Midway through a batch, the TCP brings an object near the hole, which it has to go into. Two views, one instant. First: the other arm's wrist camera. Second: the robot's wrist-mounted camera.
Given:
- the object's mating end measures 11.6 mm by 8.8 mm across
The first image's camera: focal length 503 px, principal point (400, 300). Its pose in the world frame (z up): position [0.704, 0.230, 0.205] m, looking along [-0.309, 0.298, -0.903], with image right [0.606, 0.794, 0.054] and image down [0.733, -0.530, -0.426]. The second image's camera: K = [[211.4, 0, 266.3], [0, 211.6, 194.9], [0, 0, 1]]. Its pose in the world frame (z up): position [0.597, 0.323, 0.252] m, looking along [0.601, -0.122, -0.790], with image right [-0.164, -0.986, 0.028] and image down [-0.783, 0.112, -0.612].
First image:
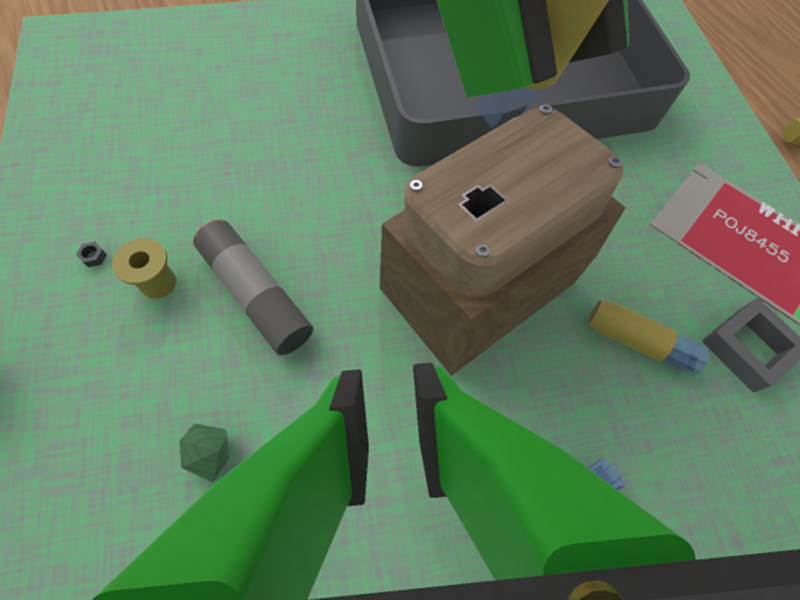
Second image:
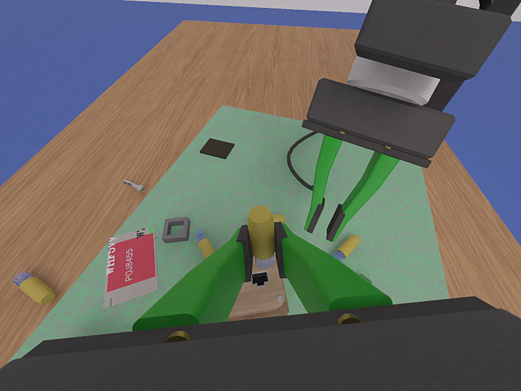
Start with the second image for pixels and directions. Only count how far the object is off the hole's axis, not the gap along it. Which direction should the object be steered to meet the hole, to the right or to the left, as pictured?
It should be steered to the left.
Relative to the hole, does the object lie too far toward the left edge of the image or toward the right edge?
It lies too far toward the right edge.
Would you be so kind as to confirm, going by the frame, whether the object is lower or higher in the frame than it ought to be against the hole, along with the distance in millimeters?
Higher, 2.2 mm
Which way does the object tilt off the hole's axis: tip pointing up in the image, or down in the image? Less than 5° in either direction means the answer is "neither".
down
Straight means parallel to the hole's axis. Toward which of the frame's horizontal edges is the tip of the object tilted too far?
Toward the bottom edge
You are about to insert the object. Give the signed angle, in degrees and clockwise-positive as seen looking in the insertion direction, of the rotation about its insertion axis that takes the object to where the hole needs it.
-5°
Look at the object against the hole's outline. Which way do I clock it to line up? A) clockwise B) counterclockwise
B
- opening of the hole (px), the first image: (483, 202)
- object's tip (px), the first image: (501, 110)
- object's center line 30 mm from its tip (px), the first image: (560, 4)
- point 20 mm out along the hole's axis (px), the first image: (493, 155)
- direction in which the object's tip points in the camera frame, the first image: [-0.19, 0.33, 0.92]
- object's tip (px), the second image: (265, 261)
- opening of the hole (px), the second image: (259, 277)
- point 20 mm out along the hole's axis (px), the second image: (260, 271)
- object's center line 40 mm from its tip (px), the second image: (260, 224)
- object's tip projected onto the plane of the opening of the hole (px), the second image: (263, 274)
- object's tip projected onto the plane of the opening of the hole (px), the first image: (479, 210)
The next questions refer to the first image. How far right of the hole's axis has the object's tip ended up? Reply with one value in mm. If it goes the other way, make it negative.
-0.6
